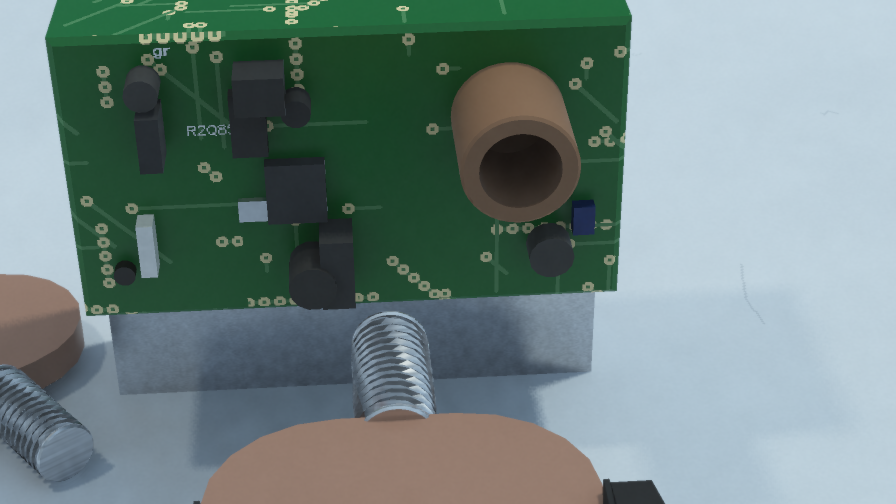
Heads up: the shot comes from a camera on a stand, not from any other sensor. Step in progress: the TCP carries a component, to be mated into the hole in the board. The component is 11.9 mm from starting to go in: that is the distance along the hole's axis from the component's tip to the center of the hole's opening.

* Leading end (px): (389,342)
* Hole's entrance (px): (521,171)
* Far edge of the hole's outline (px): (525,207)
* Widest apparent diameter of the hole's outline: 84 px
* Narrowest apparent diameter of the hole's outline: 73 px
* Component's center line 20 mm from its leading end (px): (396,433)
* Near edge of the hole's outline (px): (516,134)
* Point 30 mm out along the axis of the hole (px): (550,299)
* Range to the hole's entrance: 21.1 cm
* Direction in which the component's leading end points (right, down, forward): [-0.07, -0.49, 0.87]
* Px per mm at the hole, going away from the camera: 6.8
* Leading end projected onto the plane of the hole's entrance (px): (385,291)
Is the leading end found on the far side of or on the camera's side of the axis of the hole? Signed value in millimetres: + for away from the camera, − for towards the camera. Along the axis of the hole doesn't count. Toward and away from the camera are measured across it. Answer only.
15
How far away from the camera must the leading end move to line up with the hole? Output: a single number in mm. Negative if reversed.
-15
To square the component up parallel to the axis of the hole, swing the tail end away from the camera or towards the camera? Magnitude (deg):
3° away
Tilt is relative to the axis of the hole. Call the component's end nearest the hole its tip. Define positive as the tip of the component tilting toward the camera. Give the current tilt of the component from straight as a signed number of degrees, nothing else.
-3
